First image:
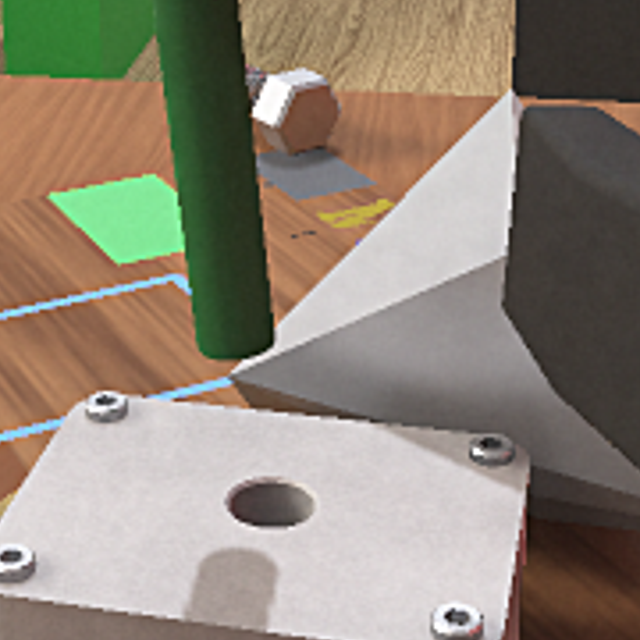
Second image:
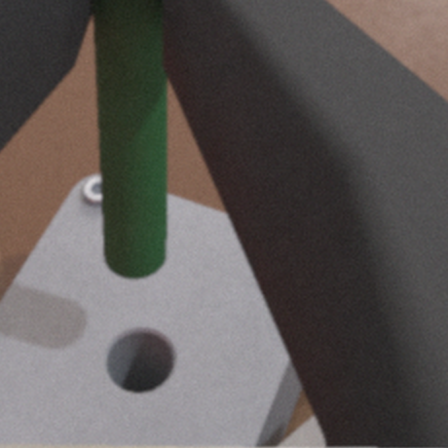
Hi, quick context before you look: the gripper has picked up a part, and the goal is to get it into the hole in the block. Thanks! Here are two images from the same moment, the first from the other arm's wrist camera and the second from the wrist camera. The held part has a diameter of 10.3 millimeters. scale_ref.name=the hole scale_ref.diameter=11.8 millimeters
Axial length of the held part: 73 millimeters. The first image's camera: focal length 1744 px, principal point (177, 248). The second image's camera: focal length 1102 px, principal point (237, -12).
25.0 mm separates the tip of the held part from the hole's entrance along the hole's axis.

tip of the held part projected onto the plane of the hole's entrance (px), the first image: (238, 505)
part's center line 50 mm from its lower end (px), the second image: (130, 11)
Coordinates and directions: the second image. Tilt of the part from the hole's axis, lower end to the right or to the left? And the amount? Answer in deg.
left, 1 degree
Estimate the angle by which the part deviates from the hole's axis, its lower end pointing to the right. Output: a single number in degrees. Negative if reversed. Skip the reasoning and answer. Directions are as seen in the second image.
-1
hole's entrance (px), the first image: (272, 501)
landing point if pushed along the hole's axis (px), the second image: (140, 335)
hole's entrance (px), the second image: (139, 360)
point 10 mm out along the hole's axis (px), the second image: (138, 329)
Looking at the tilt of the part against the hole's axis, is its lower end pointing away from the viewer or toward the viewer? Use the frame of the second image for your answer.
toward
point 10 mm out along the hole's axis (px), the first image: (271, 438)
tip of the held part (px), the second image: (135, 254)
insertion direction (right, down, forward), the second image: [-0.03, 0.74, 0.67]
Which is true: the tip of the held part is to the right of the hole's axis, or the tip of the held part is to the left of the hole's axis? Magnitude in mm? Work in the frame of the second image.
right, 0.3 mm
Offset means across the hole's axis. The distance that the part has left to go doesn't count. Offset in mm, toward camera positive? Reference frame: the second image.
-4.7 mm
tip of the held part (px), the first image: (236, 342)
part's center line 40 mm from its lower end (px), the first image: (201, 48)
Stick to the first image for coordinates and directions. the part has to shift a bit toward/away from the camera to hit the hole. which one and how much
away, 1.0 mm
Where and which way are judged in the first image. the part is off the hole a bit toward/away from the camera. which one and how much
toward, 1.0 mm
